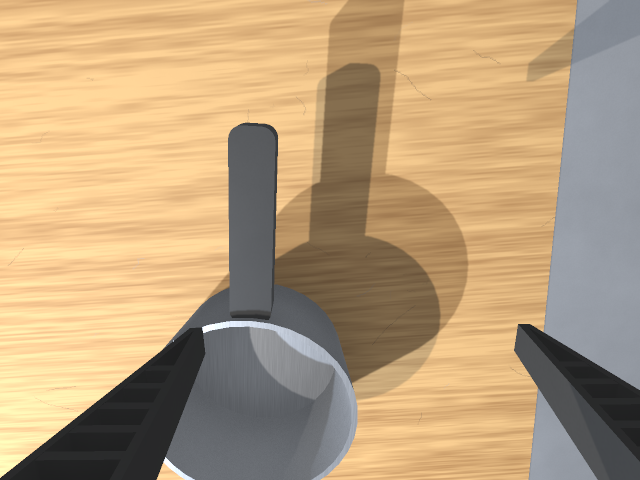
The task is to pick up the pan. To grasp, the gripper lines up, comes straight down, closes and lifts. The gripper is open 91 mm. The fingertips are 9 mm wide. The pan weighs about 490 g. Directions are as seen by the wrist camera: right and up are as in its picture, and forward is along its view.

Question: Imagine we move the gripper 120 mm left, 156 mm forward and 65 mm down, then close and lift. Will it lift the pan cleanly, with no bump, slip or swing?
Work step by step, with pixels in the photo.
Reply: Open fingertips: (78, 387) and (220, 386)
Their height above the table: 32 mm
Way in: clear.
The fingers overlap it by 30 mm from their tips.
Width at the pads: 7 mm
Once gripped, the pads press on it about 5° from head-on.
Weight: about 490 g
Center of mass: (257, 367), 60 mm horizontally from the middle of where it's gripped
The pads can hold that.
Answer: Yes.
